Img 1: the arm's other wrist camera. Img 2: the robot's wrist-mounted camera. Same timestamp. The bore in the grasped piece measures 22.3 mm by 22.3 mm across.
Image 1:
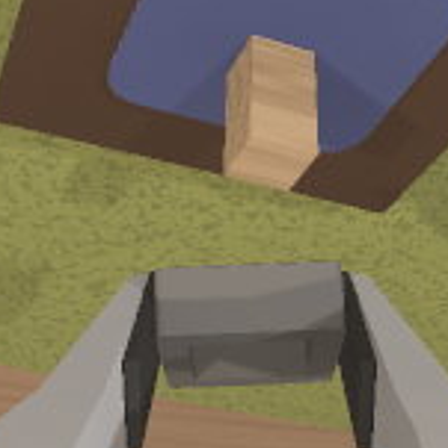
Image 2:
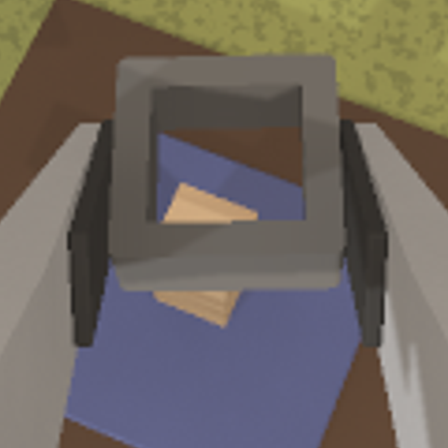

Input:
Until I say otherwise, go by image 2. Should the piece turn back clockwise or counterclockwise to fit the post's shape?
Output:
clockwise

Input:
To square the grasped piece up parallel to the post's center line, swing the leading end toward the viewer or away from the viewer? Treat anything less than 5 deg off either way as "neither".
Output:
Away

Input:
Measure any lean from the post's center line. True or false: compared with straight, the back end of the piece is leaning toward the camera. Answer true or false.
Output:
false

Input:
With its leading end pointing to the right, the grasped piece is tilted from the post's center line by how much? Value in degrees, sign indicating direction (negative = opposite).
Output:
3.3

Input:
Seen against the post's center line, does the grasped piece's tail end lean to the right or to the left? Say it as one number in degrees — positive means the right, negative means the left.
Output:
-3.3

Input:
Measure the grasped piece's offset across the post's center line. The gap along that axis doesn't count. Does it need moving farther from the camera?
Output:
Yes.

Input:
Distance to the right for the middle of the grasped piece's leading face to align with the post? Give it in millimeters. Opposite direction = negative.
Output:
-4.4

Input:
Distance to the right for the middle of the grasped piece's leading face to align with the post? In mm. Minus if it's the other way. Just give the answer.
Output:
-4.4
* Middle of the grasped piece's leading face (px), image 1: (247, 297)
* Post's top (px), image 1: (270, 164)
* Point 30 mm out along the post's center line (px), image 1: (270, 288)
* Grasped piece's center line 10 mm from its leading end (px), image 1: (250, 347)
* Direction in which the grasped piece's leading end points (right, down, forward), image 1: [-0.05, -0.91, 0.42]
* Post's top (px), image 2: (203, 234)
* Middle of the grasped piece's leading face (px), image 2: (230, 191)
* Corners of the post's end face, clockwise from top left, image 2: (180, 182), (258, 212), (226, 287), (147, 256)
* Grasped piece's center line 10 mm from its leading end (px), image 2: (226, 160)
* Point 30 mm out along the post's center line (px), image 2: (201, 174)
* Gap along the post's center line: 34.6 mm
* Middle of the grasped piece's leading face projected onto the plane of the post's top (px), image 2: (227, 259)
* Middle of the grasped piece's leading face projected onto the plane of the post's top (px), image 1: (249, 151)
